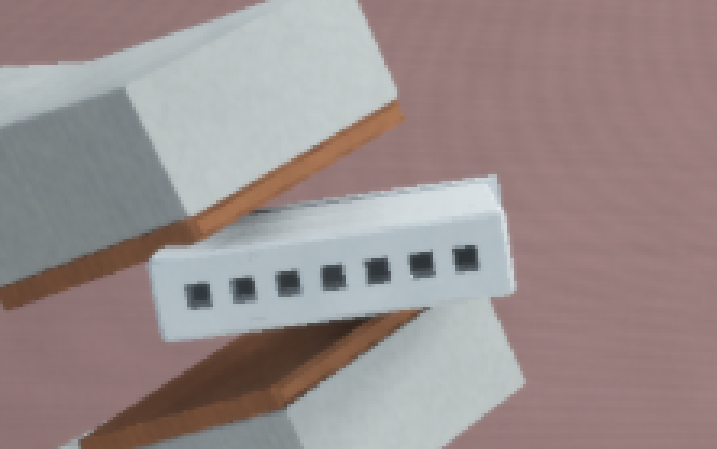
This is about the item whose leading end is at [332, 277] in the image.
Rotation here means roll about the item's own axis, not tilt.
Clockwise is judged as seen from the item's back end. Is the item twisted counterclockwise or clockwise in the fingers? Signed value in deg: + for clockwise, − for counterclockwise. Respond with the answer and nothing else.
-16.4
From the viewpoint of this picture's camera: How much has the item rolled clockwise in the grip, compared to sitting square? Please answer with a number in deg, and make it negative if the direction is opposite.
16.4
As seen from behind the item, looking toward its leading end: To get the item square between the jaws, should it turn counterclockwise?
no
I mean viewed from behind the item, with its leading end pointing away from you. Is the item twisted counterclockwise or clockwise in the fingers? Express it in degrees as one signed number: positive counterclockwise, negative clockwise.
16.4
